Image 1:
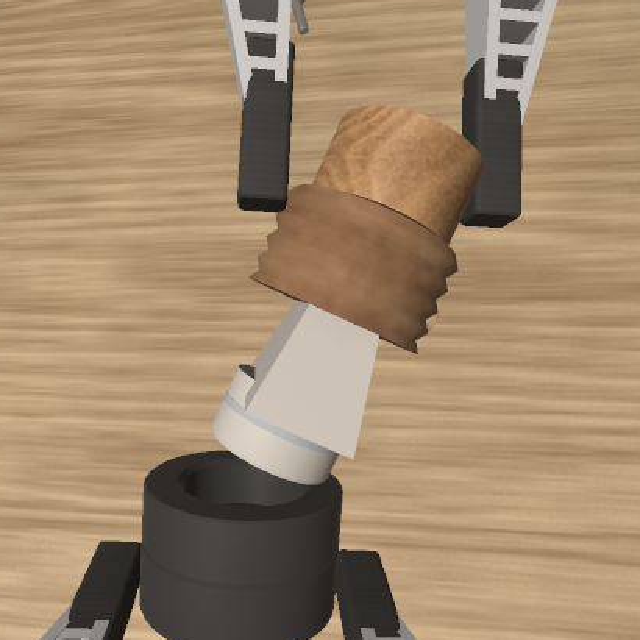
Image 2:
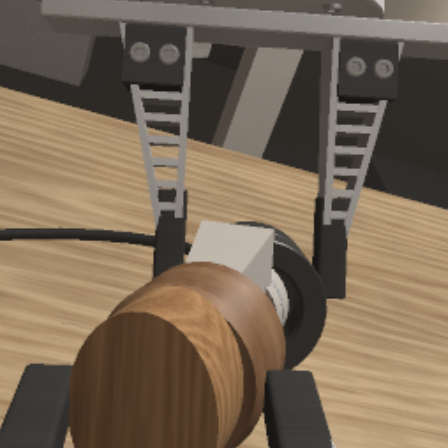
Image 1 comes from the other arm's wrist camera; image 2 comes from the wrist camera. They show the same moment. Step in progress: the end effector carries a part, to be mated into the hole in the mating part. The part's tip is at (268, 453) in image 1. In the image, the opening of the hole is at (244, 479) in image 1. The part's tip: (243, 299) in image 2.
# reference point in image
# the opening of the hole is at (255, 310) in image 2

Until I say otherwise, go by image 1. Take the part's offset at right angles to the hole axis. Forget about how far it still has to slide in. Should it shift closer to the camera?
No
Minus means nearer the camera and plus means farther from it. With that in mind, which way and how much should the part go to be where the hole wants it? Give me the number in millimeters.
+5 mm
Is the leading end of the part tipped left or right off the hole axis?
left
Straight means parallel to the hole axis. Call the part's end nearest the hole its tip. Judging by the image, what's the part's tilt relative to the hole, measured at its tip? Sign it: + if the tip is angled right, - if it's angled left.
-21°
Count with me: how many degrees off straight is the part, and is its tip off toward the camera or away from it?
2 degrees, toward the camera.
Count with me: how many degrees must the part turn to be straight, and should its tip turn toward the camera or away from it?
2 degrees, away from the camera.
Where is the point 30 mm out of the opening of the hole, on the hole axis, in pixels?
(253, 323)
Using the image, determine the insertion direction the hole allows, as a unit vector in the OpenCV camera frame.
[-0.06, 0.99, 0.11]
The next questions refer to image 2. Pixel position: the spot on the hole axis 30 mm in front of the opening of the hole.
(270, 358)
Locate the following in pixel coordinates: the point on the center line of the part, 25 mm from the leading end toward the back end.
(210, 336)
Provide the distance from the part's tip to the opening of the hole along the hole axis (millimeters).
7
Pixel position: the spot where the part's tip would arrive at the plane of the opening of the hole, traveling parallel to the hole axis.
(240, 291)
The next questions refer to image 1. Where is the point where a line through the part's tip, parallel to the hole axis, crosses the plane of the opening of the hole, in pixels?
(266, 490)
